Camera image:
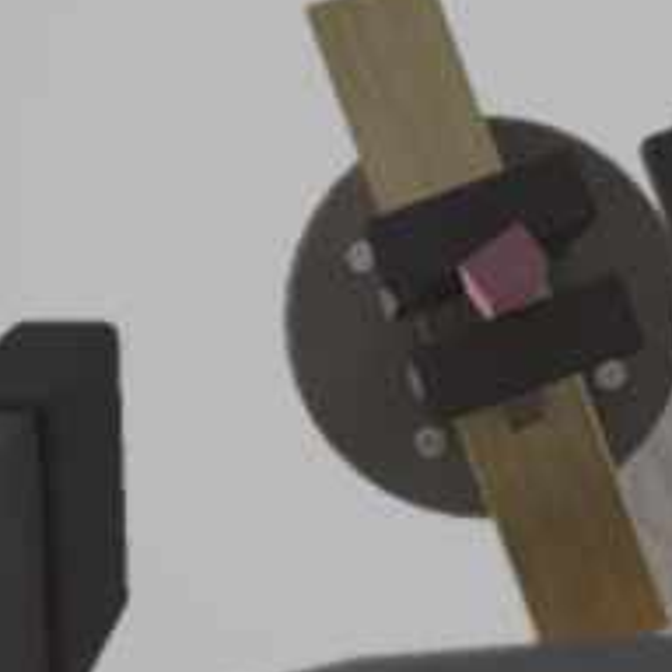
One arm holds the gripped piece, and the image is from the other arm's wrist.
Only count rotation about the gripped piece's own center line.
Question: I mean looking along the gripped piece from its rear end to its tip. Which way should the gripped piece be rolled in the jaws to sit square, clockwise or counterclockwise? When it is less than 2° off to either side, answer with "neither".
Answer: Counterclockwise
